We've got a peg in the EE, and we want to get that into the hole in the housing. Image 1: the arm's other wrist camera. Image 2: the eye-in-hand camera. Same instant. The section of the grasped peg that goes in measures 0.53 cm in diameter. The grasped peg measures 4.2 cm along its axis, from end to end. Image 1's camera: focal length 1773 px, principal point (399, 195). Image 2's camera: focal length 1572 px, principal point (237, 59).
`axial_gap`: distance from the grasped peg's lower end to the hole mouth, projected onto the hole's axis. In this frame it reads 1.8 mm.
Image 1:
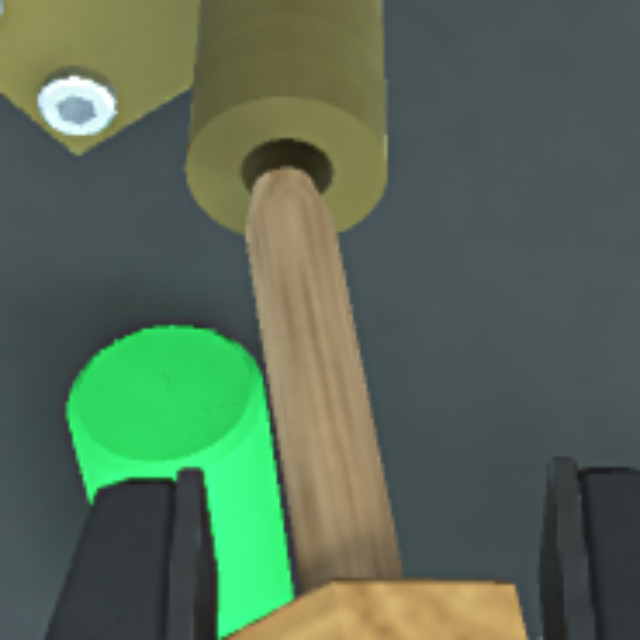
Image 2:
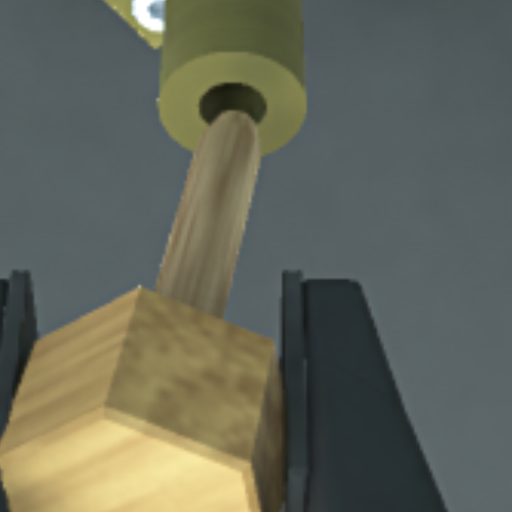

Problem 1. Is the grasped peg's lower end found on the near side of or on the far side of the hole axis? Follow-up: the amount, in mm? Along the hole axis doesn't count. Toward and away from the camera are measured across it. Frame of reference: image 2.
1 mm to the far side
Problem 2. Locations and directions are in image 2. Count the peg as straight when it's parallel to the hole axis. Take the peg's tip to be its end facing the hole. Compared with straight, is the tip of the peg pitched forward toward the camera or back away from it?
The tip is pitched back away from the camera.
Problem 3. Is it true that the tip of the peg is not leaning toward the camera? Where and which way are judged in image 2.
Yes
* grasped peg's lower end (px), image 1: (282, 186)
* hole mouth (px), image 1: (287, 172)
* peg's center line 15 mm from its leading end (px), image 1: (319, 395)
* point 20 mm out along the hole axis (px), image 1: (280, 430)
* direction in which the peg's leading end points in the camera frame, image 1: [-0.18, -0.78, 0.60]
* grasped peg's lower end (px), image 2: (235, 127)
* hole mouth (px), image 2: (232, 107)
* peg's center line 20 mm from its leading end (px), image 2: (193, 287)
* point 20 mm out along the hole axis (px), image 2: (231, 290)
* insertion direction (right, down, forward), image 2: [0.00, -0.66, 0.75]
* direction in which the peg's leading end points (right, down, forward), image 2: [0.15, -0.54, 0.82]
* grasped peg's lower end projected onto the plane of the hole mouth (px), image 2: (235, 112)
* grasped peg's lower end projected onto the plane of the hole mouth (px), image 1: (282, 165)
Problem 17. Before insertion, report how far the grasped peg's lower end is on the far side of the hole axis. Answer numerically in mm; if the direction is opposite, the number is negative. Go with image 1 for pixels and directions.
-1
